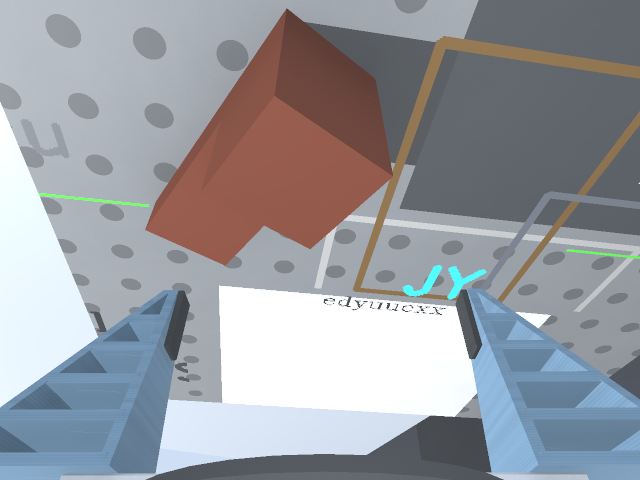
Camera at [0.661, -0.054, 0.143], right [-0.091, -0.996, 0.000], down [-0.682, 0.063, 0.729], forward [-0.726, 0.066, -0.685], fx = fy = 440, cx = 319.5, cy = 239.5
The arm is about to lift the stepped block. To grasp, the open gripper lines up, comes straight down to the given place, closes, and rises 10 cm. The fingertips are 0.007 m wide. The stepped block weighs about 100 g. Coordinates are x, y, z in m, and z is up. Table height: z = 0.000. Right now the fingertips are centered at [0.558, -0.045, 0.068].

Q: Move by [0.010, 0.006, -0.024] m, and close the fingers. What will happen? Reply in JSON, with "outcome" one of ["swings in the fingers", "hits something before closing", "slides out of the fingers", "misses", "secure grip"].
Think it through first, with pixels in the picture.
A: Open fingertips: [174, 216] and [426, 215]
Their height above the table: 0.045 m
Way in: clear.
The fingers overlap it by 0.008 m from their tips.
They meet a corner or a slope.
That's too steep for friction to hold.
Answer: {"outcome": "slides out of the fingers"}
